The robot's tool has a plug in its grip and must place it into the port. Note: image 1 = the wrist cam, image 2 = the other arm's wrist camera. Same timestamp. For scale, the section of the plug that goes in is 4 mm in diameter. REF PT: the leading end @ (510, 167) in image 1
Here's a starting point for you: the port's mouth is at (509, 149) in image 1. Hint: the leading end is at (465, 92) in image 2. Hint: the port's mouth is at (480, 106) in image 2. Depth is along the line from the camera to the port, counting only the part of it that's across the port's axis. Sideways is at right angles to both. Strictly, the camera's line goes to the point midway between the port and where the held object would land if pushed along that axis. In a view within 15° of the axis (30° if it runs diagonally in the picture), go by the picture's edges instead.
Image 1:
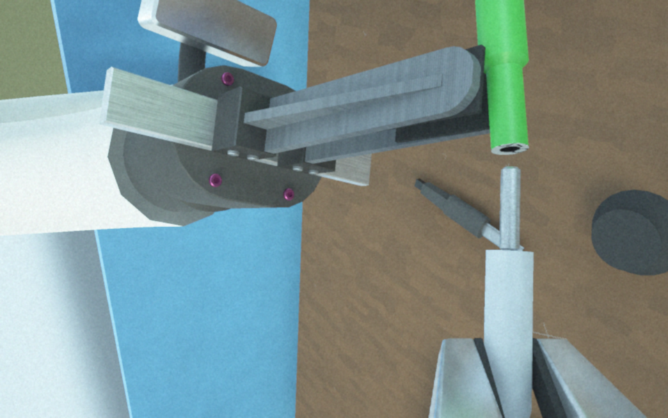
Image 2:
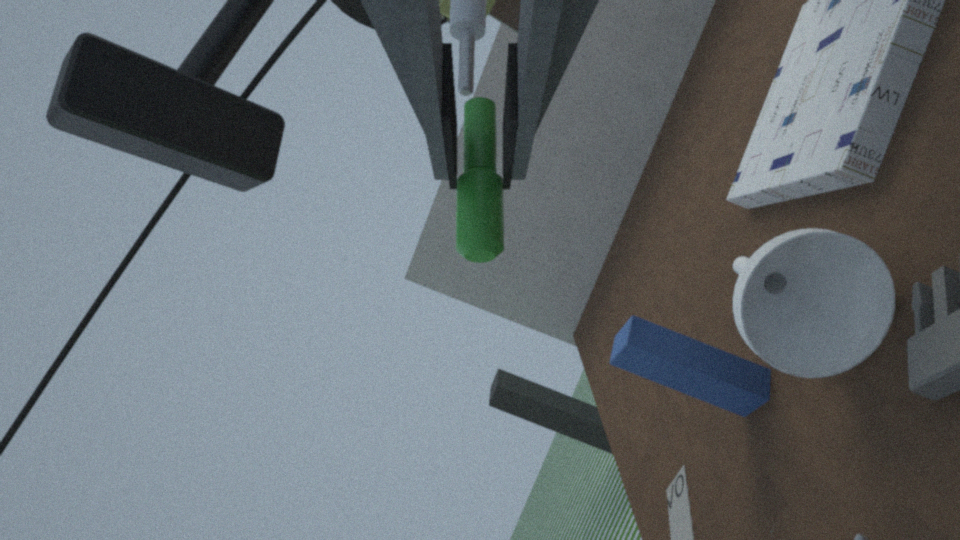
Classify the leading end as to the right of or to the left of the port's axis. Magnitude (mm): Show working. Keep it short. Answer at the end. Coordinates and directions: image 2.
Leading end at (465, 92), port at (480, 106)
Gap along the axis ≈ 5.4 mm
Pushed straight in, it lands at (465, 111)
Its miss has a component of 14.5 px to the left
Scale that way ≈ 4.05 px/mm
Offset = 14.5 / 4.05 = 3.6 mm
=> Left, 3.6 mm

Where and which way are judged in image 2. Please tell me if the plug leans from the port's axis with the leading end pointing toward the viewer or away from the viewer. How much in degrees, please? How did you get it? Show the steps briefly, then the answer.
Leading end at (465, 92)
20 mm back along its center line: (467, 24)
If it were straight, that would be at (466, 29)
The difference has a component of 5.5 px toward the viewer
At about 2.69 px/mm, that's 5.5 / 2.69 = 2.0 mm
Its back end leans asin(2.0 / 20) = 6° that way, so its leading end points away from the viewer
=> Away, 6°

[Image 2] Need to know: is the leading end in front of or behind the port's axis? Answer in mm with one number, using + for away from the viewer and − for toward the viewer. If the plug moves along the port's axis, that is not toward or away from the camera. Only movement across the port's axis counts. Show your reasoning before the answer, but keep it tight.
Image 2: leading end at (465, 92), port at (480, 106)
Image 1: leading end at (510, 167), port at (509, 149)
Let g be the gap along the axis, d the offset away from image 2's camera, and s the offset to the right in image 2
s ≈ -3.6 mm
In image 2 it looks 3.4 mm out along the axis: 0.81 g - 0.58 d - 0.01 s = 3.4
In image 1 it looks -0.1 mm across the axis (right is positive): 0.89 d + 0.46 s = -0.1
Solving: g = 5.4 mm, d = 1.7 mm
=> 1.7
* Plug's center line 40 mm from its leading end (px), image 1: (507, 358)
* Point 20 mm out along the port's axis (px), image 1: (516, 237)
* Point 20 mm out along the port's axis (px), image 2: (480, 41)
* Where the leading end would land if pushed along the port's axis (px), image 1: (509, 143)
